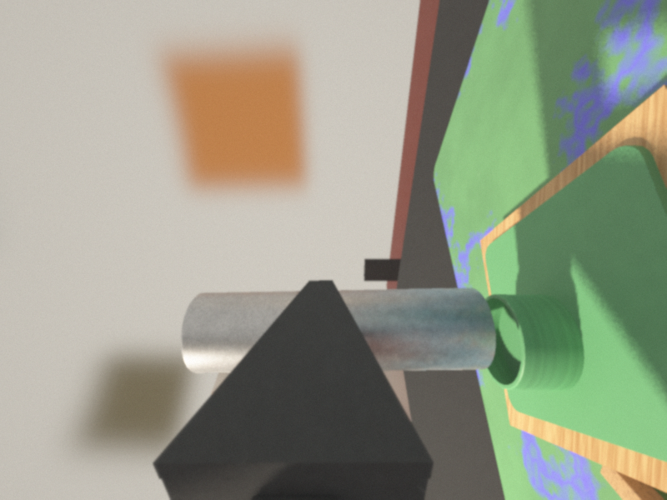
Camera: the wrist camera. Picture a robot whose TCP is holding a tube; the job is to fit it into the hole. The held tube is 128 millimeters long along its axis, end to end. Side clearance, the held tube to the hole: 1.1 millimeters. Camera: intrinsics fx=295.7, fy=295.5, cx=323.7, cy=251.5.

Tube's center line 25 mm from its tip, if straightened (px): (418, 326)
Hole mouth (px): (496, 339)
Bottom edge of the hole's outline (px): (502, 384)
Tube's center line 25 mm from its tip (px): (419, 328)
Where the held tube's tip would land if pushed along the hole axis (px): (498, 327)
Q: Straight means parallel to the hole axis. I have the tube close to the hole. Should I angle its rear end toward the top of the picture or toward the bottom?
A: Top
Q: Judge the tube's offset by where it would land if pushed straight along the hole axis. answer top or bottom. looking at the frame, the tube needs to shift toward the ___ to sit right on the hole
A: bottom
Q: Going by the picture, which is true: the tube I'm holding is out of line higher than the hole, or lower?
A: higher
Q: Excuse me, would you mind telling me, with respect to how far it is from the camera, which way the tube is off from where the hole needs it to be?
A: Too near the camera
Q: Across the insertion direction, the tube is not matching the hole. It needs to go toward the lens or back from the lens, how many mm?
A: Back from the lens, 3.0 mm.
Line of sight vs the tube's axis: 66 degrees
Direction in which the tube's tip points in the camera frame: [1.00, -0.02, -0.03]
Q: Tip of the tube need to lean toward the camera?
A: Yes
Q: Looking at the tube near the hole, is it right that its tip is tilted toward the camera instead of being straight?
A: No
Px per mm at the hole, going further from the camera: 1.1
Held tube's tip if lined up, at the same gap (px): (472, 339)
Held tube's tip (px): (474, 327)
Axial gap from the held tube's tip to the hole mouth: 10.8 mm
